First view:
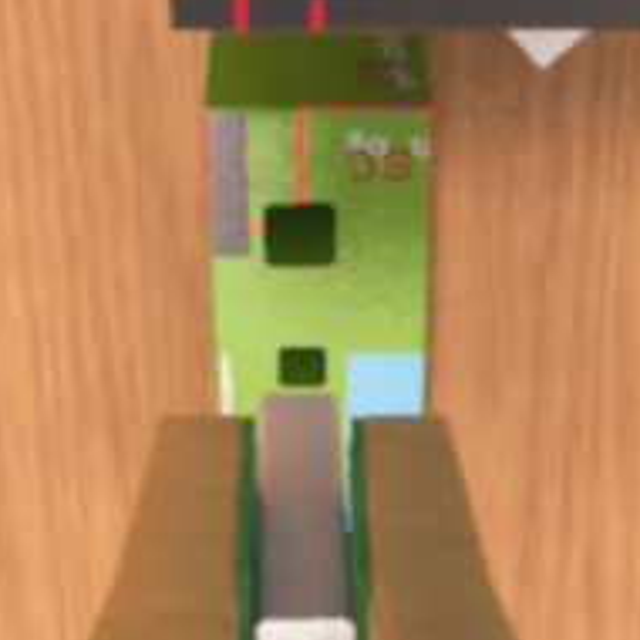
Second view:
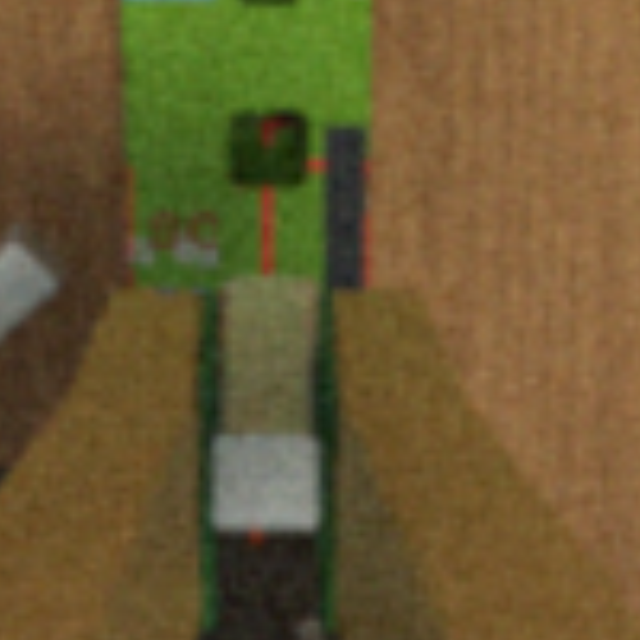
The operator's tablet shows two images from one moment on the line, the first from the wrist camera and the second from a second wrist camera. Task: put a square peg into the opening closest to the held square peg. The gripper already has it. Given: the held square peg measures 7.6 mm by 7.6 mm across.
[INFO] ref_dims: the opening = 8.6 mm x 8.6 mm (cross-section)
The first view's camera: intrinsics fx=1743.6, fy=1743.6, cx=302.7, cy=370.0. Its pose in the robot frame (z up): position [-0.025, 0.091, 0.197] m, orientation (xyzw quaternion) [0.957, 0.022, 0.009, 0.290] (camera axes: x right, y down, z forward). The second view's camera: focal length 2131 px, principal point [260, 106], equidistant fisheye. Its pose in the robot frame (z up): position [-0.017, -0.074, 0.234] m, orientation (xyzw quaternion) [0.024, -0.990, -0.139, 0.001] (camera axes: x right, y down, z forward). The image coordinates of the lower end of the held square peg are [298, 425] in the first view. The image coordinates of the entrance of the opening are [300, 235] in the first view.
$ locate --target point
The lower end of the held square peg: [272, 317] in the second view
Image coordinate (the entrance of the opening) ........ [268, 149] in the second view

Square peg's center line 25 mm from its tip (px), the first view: [303, 598]
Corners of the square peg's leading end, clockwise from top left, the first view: [257, 392], [338, 391], [337, 457], [258, 458]
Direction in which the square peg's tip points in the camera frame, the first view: [-0.02, -0.55, 0.84]
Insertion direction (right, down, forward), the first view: [-0.01, -0.56, 0.83]
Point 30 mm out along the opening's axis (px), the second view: [268, 246]
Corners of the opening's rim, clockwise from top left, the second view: [227, 110], [309, 110], [309, 188], [228, 189]
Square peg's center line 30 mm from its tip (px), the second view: [265, 470]
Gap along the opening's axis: 41.3 mm
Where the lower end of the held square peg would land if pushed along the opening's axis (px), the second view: [272, 173]
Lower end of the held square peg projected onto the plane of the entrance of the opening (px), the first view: [297, 216]

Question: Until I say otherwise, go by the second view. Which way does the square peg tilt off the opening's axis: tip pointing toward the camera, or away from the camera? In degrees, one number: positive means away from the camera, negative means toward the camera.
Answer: 0

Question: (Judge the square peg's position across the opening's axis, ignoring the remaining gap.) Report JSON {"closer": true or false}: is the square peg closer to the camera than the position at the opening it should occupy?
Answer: {"closer": false}

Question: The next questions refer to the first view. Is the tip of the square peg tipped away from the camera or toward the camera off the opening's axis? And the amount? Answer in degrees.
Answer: 0°
